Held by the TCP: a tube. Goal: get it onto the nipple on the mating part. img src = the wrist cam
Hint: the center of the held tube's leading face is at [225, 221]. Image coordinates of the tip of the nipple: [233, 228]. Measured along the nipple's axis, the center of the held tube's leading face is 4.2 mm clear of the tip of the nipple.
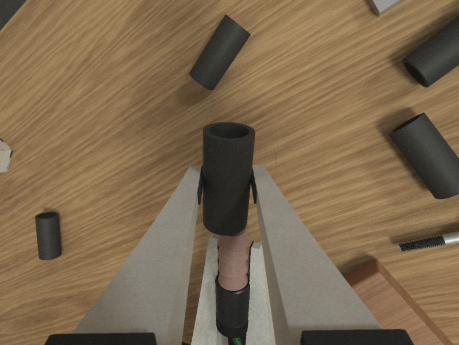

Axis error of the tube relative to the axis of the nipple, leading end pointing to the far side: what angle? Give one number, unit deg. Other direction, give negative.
5
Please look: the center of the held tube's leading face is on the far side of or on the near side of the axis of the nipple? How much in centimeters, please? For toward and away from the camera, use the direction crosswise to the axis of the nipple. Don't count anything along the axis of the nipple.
0.04 cm to the near side
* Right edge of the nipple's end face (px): [245, 228]
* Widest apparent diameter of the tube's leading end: 44 px
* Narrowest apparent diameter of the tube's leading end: 28 px
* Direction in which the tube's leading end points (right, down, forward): [-0.04, 0.88, 0.48]
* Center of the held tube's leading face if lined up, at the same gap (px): [233, 220]
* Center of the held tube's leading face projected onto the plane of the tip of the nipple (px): [225, 229]
